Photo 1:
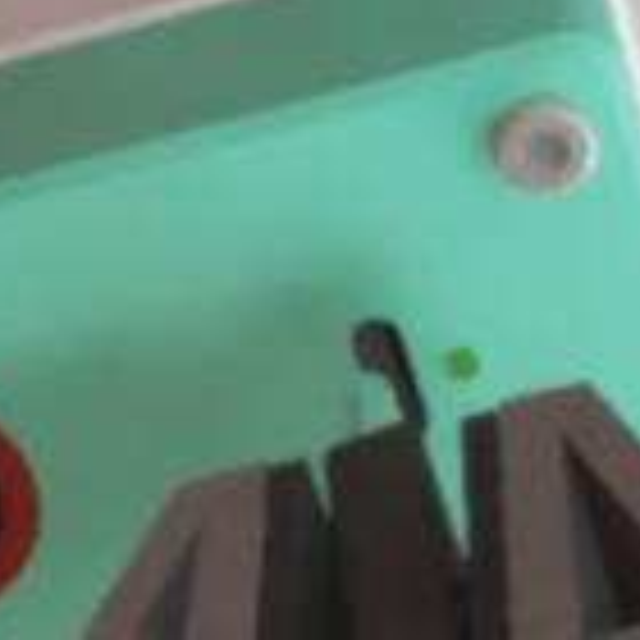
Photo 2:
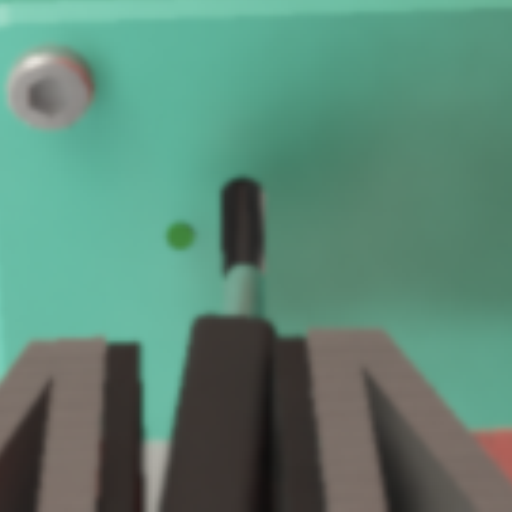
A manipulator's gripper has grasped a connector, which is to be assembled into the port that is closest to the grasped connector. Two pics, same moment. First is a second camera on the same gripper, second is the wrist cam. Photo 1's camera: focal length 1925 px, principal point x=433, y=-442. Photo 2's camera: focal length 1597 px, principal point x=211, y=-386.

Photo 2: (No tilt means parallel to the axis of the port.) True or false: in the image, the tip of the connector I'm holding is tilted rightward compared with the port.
True
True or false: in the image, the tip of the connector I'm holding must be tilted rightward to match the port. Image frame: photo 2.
False
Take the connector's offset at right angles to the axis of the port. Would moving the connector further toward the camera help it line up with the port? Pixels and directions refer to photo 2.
Yes
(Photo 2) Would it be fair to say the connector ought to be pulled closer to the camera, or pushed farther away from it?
pulled
